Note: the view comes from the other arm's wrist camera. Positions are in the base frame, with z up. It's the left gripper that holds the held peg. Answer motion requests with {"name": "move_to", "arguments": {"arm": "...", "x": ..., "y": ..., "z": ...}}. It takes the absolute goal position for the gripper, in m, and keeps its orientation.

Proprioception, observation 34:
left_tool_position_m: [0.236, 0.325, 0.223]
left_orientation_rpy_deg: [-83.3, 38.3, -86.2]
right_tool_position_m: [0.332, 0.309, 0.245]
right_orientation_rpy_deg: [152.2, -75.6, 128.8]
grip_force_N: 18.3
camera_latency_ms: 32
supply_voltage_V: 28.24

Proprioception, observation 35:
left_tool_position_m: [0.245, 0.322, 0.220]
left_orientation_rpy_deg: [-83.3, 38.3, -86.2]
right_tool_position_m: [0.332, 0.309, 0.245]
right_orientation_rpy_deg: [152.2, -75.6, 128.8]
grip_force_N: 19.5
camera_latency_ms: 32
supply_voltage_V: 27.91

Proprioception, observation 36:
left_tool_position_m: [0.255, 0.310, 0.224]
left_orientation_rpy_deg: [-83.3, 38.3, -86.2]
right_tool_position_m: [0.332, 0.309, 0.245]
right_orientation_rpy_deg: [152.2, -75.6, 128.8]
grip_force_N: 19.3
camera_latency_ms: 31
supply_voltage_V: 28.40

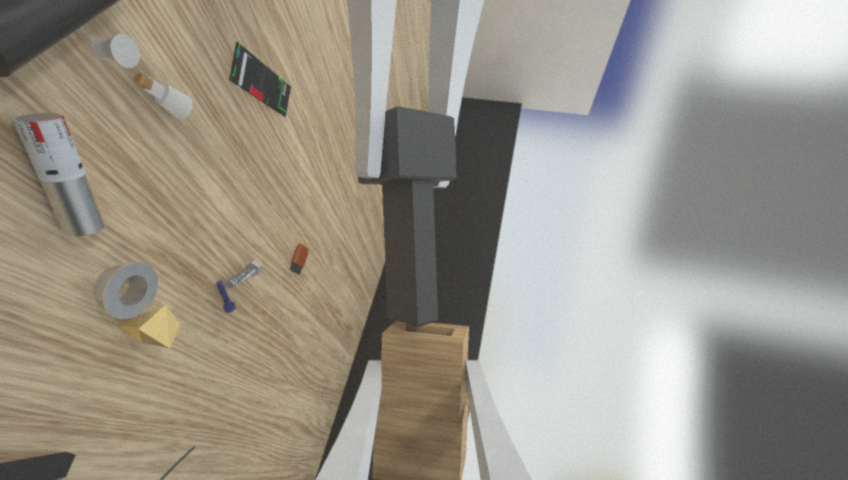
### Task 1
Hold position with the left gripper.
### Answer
{"name": "move_to", "arguments": {"arm": "left", "x": 0.255, "y": 0.310, "z": 0.224}}
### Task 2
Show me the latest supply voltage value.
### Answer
28.40 V
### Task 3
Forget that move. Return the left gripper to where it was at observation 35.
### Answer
{"name": "move_to", "arguments": {"arm": "left", "x": 0.245, "y": 0.322, "z": 0.220}}
